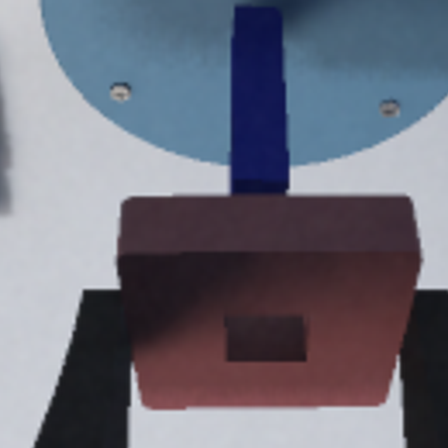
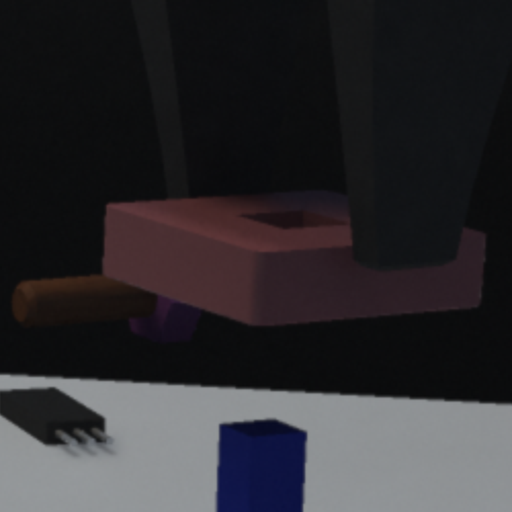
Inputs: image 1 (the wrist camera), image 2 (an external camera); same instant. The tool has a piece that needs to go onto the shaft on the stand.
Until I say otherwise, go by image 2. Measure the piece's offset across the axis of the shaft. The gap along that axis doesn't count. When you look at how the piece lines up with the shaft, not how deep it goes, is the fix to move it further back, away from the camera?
No

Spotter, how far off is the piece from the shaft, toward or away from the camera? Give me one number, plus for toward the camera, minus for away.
-1 mm

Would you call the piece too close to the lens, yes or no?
No

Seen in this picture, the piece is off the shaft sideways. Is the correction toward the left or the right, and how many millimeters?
Toward the left, 2 mm

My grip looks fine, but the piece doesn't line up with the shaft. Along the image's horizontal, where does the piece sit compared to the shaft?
To the right of it.
